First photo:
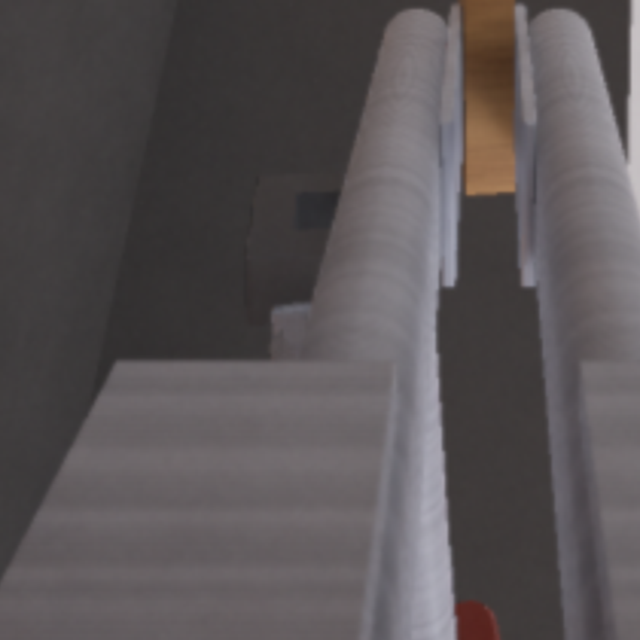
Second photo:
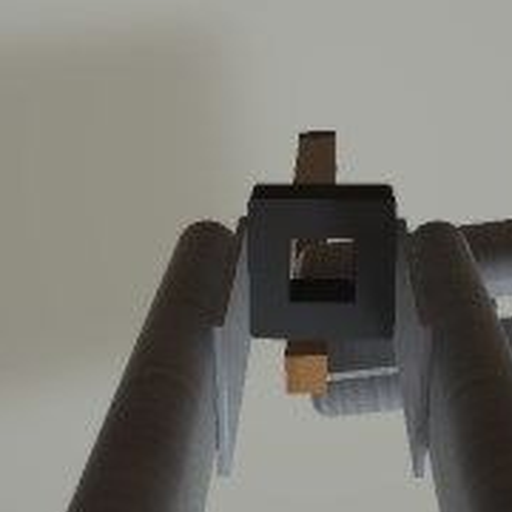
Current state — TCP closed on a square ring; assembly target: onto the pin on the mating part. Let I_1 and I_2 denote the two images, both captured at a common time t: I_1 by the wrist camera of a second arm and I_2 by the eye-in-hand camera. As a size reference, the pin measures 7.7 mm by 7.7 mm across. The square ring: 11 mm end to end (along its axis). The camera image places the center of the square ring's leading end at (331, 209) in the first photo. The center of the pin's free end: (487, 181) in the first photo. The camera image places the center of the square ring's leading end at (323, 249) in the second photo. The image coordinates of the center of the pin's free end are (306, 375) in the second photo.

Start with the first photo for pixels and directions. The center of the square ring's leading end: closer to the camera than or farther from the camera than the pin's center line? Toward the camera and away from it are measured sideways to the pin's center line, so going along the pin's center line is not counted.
closer
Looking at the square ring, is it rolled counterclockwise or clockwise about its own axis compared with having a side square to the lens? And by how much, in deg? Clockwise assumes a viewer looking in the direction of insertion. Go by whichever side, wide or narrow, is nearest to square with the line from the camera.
0 degrees
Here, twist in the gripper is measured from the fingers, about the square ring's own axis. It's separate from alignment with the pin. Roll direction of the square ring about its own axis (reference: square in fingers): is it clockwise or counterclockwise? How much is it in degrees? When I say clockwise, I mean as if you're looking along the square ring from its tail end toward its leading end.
0 degrees
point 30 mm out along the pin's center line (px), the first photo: (489, 342)
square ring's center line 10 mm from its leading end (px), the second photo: (321, 268)
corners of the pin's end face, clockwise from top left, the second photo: (284, 356), (326, 355), (327, 393), (286, 394)
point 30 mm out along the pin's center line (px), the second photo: (301, 472)
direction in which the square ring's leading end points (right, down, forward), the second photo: [0.03, -0.23, 0.97]
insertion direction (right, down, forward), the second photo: [0.02, -0.27, 0.96]
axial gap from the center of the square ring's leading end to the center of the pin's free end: 1 mm
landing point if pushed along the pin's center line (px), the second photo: (323, 248)
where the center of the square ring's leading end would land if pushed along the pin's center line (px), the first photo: (331, 204)
